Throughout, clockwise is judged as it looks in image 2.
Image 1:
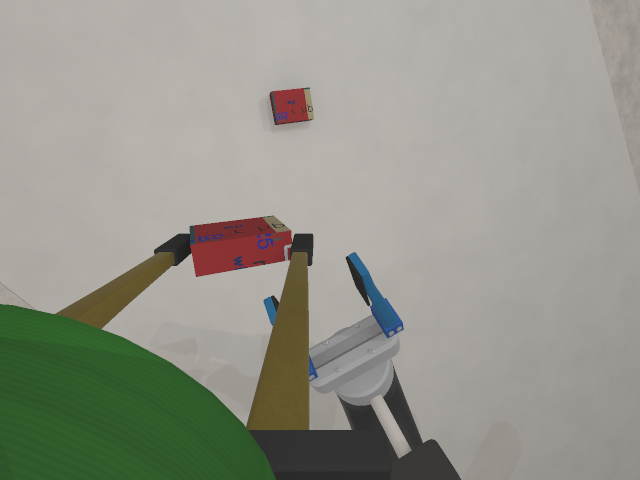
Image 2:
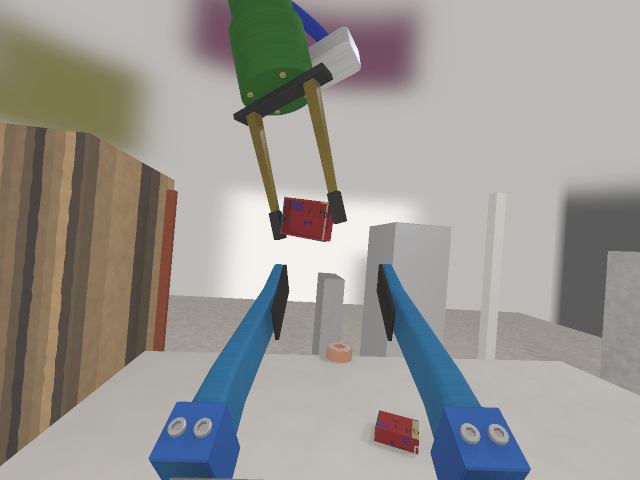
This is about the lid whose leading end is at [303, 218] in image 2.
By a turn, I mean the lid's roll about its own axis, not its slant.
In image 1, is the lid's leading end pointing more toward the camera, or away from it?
away
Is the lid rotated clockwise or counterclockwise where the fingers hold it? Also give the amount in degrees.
22° clockwise
